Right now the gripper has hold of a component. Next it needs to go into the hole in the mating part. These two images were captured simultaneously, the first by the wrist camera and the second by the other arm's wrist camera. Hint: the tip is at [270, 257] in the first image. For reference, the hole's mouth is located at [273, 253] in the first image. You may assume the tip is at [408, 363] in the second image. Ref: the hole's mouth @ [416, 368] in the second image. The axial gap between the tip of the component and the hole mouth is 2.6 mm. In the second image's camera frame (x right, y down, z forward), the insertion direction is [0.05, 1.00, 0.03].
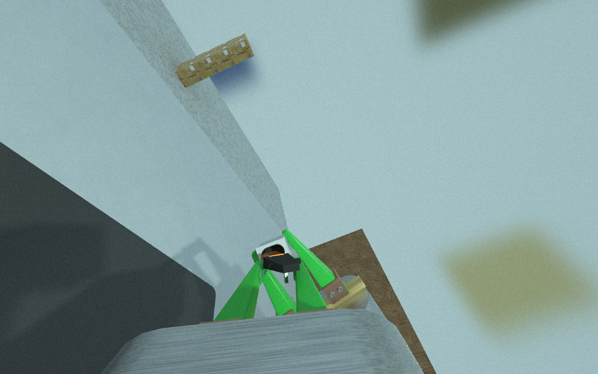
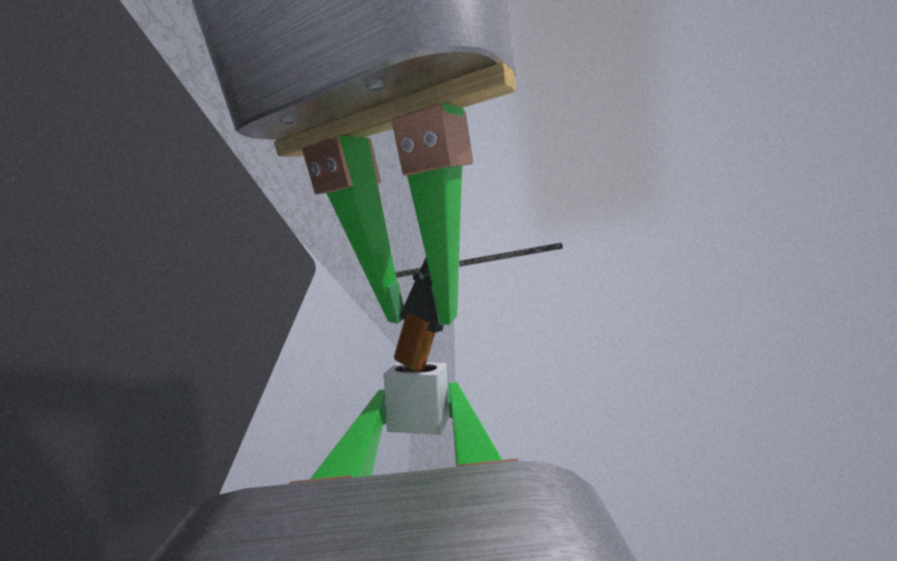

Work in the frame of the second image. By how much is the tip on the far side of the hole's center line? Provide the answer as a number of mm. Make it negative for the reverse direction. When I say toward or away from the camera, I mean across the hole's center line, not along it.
-0.8
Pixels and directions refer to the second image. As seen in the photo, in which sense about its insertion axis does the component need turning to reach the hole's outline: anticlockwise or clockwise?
anticlockwise
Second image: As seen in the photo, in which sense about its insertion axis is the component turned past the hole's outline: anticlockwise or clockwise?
clockwise
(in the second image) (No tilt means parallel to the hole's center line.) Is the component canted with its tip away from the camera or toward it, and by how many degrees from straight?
Tip away from the camera, 8°
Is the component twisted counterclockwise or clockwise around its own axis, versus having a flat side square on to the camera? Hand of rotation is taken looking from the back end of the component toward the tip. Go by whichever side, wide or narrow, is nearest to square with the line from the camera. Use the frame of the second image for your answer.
clockwise
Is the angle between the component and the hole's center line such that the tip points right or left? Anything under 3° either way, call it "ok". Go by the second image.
left
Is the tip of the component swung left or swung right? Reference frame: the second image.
It's swung left.
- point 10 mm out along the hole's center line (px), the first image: [271, 256]
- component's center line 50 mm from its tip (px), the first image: [291, 267]
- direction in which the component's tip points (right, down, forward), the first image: [-0.35, 0.19, 0.92]
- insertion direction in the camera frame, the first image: [-0.01, 0.09, 1.00]
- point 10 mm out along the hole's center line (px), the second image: [414, 344]
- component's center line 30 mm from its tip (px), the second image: [429, 295]
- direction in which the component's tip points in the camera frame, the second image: [-0.29, 0.95, 0.12]
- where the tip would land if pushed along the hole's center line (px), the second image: [409, 369]
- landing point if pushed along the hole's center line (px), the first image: [270, 256]
